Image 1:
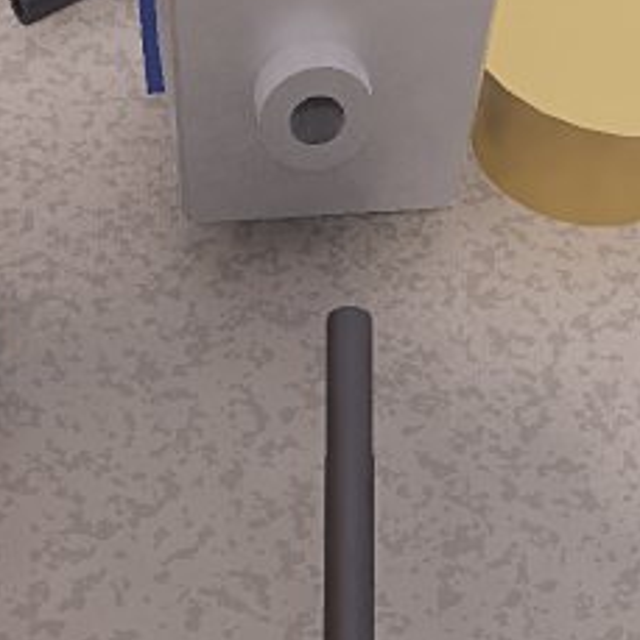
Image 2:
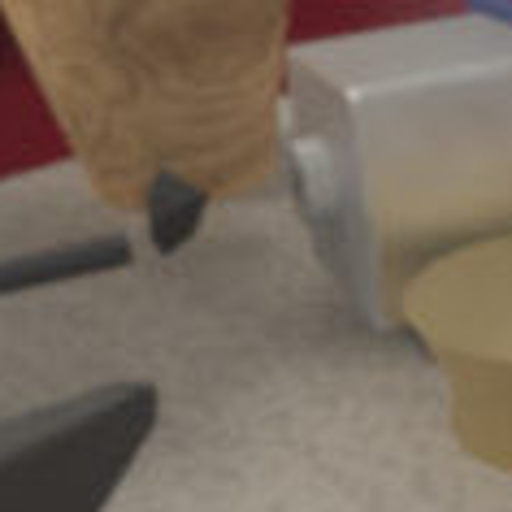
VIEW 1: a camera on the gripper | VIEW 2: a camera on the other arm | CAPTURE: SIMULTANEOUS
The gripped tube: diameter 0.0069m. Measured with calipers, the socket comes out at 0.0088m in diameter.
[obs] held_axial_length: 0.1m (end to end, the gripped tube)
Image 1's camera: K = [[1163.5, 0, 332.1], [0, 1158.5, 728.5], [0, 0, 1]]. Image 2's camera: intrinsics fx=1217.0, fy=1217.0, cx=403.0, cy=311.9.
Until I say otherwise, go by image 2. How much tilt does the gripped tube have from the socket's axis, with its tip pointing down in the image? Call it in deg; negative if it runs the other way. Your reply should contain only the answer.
-1

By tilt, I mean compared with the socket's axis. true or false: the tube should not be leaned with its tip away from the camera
false

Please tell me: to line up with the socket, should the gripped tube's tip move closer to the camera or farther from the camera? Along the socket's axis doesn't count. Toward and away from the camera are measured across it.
Closer

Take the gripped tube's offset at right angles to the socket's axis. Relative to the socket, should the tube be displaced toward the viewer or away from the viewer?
Toward the viewer

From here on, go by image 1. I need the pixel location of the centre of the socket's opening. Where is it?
(317, 120)

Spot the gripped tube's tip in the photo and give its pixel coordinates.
(349, 321)

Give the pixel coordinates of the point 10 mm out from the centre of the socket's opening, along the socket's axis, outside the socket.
(327, 166)

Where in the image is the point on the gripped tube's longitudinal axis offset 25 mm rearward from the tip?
(349, 467)

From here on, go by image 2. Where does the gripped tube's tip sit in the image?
(128, 247)

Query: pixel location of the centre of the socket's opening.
(297, 186)

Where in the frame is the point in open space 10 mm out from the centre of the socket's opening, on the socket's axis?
(250, 196)

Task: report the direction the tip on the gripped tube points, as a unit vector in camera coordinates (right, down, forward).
[0.97, -0.24, 0.10]

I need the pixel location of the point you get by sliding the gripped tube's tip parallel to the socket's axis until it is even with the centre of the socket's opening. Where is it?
(300, 210)

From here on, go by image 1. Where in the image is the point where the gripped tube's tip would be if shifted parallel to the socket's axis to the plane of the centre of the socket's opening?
(313, 150)

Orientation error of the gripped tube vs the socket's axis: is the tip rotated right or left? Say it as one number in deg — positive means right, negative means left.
10
